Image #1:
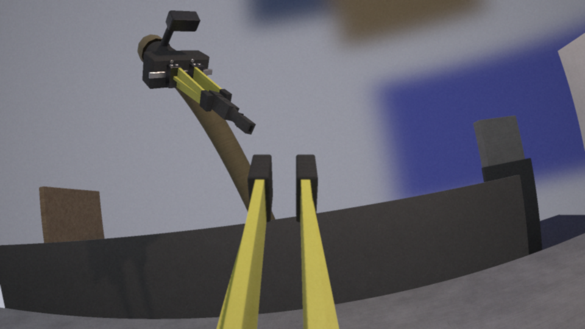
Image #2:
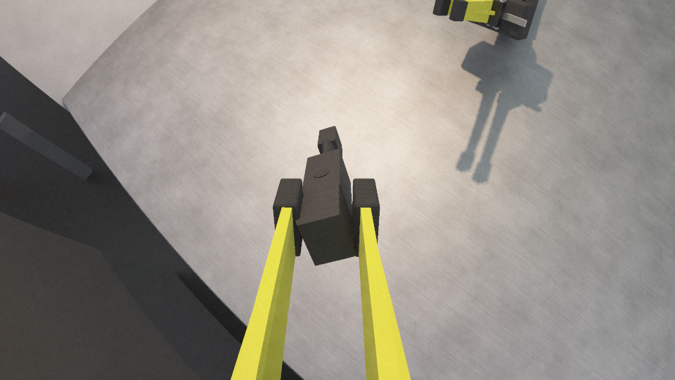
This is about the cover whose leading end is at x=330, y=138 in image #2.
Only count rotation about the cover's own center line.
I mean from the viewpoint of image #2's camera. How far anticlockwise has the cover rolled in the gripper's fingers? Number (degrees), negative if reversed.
17
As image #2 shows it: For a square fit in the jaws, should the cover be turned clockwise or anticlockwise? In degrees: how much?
17 degrees clockwise
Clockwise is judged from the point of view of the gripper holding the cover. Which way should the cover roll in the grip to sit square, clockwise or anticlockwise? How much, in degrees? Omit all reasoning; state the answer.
17 degrees clockwise
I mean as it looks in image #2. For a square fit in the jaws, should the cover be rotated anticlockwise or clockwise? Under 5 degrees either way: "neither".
clockwise
